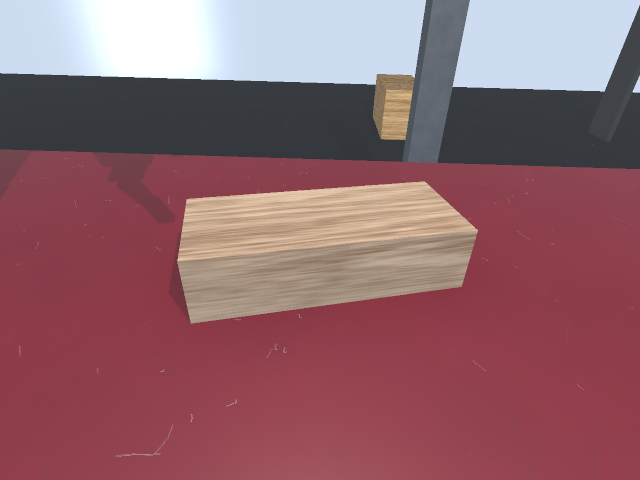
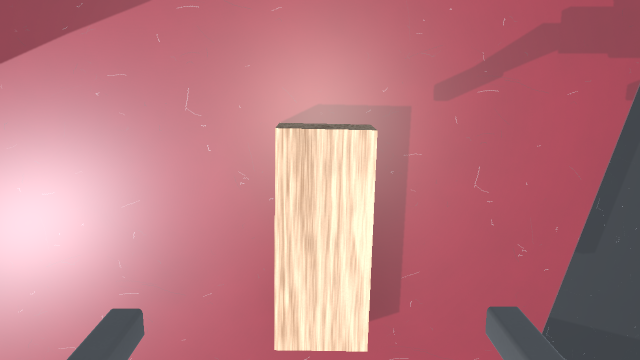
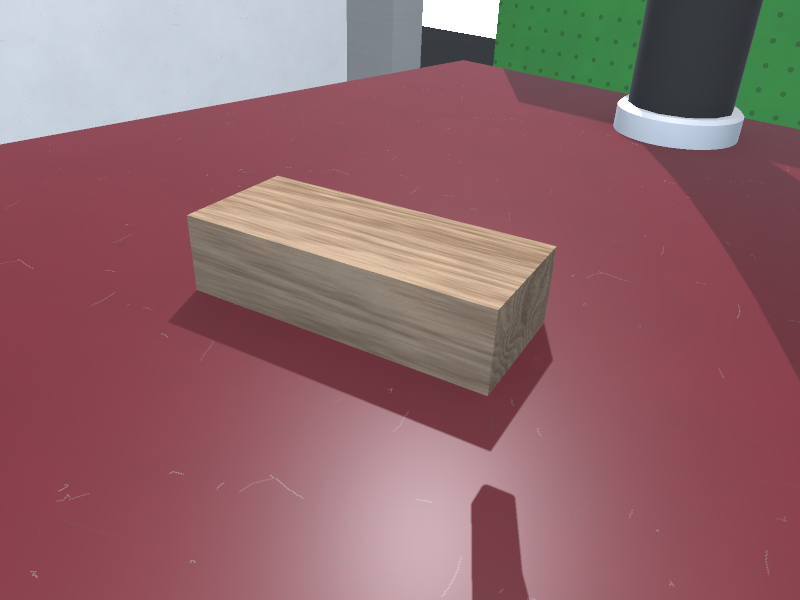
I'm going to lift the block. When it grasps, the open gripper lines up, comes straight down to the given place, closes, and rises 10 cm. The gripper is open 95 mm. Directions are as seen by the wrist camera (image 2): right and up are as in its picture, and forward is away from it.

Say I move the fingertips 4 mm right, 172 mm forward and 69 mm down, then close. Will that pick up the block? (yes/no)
no

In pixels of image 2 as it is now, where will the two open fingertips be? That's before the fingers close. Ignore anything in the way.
(248, 352) and (399, 351)

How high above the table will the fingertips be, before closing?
18 mm

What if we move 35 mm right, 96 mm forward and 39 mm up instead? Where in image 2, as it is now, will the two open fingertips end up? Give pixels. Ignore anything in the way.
(291, 180) and (491, 180)

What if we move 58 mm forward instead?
(196, 279) and (436, 278)
